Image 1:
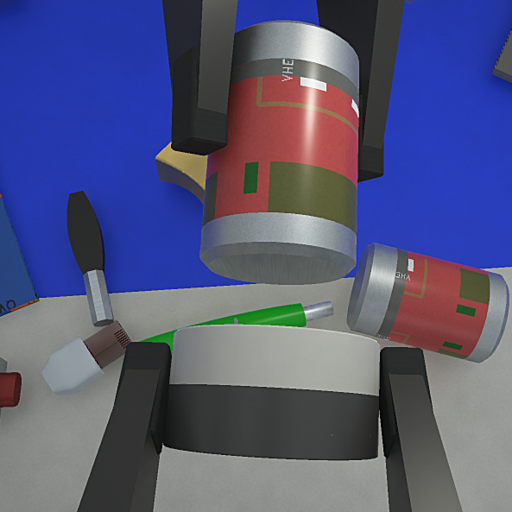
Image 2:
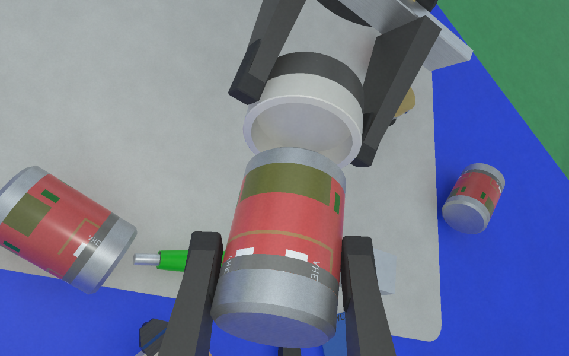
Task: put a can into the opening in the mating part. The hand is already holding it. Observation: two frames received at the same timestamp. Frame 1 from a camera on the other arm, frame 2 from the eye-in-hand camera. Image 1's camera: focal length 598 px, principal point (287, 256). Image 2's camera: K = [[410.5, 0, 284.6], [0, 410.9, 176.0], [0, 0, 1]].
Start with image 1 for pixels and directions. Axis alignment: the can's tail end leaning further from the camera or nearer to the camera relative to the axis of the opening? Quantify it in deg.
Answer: 0 deg
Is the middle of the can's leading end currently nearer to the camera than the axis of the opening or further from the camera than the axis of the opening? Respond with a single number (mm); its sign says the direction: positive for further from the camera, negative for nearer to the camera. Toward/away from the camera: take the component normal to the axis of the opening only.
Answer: 0.9
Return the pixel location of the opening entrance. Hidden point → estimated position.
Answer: (277, 339)
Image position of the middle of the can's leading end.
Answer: (277, 271)
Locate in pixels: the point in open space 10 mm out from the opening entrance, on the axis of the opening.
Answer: (279, 296)
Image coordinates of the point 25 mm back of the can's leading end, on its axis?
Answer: (282, 171)
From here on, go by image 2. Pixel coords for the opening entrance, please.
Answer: (301, 140)
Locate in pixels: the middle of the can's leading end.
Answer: (295, 175)
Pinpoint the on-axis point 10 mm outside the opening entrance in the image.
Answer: (297, 160)
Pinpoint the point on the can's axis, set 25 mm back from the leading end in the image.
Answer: (286, 236)
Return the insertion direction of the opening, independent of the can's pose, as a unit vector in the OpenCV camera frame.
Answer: [0.15, -0.80, 0.58]
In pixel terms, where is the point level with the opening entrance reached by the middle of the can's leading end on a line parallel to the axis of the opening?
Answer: (301, 142)
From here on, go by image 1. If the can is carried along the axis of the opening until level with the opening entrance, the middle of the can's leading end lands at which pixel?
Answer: (273, 339)
